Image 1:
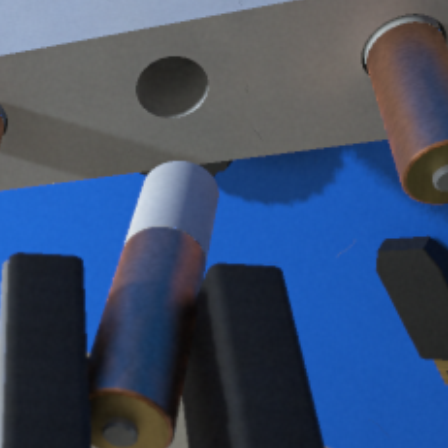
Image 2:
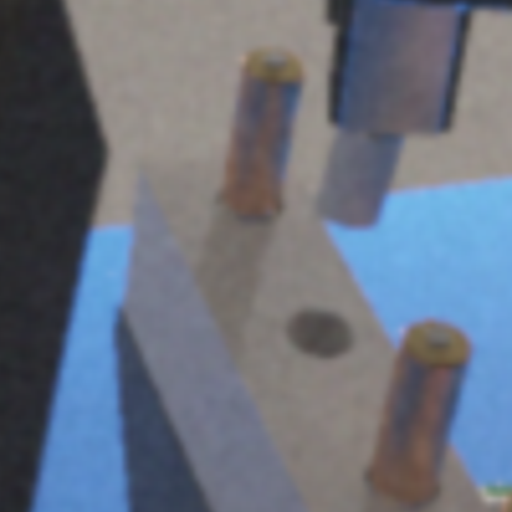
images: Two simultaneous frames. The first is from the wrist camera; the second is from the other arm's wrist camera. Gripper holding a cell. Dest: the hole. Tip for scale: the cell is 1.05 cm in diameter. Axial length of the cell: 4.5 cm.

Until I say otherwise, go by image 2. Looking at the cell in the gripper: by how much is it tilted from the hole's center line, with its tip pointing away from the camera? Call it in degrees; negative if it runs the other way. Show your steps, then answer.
If it were straight, the cell would be seen about 52° from end-on
It's seen about 62° from end-on
Its back end leans 62 - 52 = 10° farther from the camera, so its tip points closer to the camera
Answer: -10

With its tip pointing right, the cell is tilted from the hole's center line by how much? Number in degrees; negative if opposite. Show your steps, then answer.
Tip at (346, 214)
10 mm back along its center line: (363, 157)
If it were straight, that would be at (357, 162)
The difference has a component of 4.6 px right
At about 6.66 px/mm, that's 4.6 / 6.66 = 0.7 mm
Its back end leans asin(0.7 / 10) = 4° that way, so its tip points left
Answer: -4

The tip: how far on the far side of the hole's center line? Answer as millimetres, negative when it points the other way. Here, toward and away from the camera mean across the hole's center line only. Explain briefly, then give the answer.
Image 2: tip at (346, 214), hole at (320, 333)
Image 1: tip at (180, 192), hole at (171, 88)
Let g be the gap along the axis, d the offset away from image 2's camera, and s the offset to the right in image 2
s ≈ 0.3 mm
In image 2 it looks 18.6 mm out along the axis: 0.75 g + 0.66 d = 18.6
In image 1 it looks 1.2 mm across the axis (right is positive): -0.93 d + 0.37 s = 1.2
Solving: g = 25.8 mm, d = -1.2 mm
Answer: -1.2
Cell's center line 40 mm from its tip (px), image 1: (128, 398)
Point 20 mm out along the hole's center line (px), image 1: (171, 165)
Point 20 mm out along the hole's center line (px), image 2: (339, 238)
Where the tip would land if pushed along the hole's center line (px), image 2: (320, 338)
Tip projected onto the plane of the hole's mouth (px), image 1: (179, 88)
